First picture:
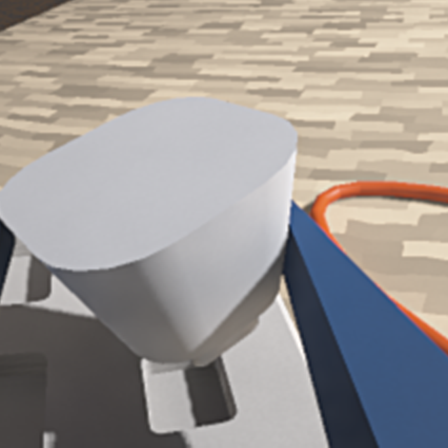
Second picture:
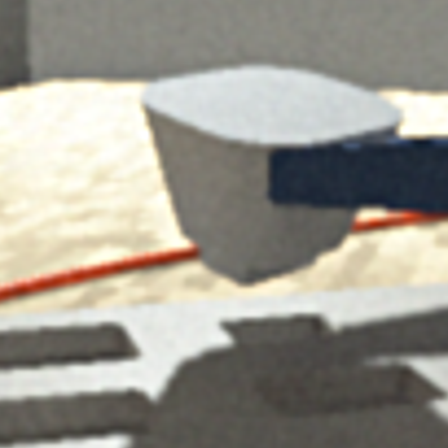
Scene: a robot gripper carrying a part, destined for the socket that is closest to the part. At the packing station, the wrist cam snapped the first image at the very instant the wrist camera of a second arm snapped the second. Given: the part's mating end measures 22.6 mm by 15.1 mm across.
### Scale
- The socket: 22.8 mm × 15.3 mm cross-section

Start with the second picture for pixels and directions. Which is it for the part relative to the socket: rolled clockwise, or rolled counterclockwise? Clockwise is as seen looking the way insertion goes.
Counterclockwise
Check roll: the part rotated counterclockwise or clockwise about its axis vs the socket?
Counterclockwise
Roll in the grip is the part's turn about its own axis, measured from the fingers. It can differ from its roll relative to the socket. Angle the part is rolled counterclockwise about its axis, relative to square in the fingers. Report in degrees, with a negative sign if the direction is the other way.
31
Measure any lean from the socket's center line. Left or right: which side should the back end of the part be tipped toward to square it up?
Left
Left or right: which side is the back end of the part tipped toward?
Right
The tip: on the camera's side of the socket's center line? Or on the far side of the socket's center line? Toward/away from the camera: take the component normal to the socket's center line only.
Far side
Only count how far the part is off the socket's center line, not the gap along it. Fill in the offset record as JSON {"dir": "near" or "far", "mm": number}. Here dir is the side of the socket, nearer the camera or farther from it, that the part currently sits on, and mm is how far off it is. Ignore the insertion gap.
{"dir": "far", "mm": 3}
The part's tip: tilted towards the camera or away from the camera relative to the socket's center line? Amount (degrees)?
Away, 11°
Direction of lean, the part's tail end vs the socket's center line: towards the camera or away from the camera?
Towards
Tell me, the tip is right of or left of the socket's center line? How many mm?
Left, 5 mm
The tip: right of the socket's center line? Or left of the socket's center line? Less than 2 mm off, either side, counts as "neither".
Left
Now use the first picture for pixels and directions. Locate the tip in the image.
(198, 322)
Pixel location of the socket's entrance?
(184, 384)
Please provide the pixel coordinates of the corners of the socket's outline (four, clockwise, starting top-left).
(140, 353), (213, 341), (235, 417), (150, 431)
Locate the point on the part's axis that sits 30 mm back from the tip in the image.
(148, 196)
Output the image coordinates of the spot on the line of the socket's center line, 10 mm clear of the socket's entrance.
(179, 348)
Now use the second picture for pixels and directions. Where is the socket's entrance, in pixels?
(280, 327)
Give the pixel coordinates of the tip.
(259, 264)
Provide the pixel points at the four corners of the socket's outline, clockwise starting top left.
(217, 321), (318, 313), (344, 333), (238, 343)
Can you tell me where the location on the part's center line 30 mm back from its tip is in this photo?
(270, 128)
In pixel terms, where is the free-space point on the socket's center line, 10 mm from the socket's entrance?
(281, 281)
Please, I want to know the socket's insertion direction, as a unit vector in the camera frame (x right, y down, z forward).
[-0.02, 0.97, 0.22]
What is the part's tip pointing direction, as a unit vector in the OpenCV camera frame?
[-0.10, 0.91, 0.40]
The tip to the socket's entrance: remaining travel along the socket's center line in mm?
13 mm
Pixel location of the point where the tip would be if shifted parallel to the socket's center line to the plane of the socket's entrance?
(258, 322)
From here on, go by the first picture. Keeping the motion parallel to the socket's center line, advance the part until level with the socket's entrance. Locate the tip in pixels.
(203, 369)
